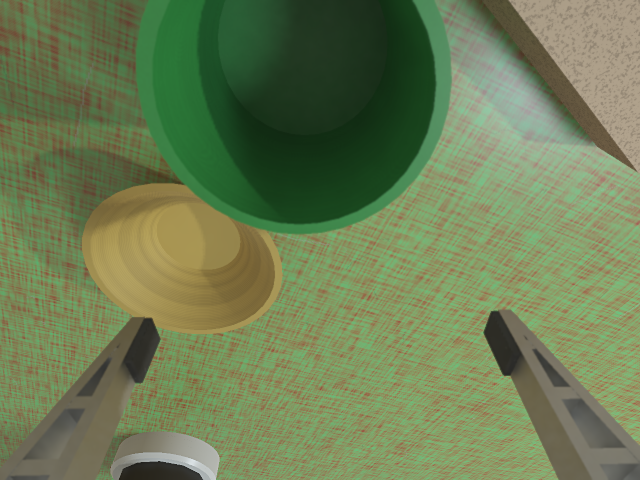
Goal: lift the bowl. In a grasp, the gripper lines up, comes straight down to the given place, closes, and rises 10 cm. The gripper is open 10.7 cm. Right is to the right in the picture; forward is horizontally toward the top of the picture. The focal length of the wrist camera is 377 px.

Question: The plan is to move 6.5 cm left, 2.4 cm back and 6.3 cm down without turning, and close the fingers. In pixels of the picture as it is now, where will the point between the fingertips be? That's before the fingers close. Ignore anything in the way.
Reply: (189, 260)

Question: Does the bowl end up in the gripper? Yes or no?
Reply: Yes
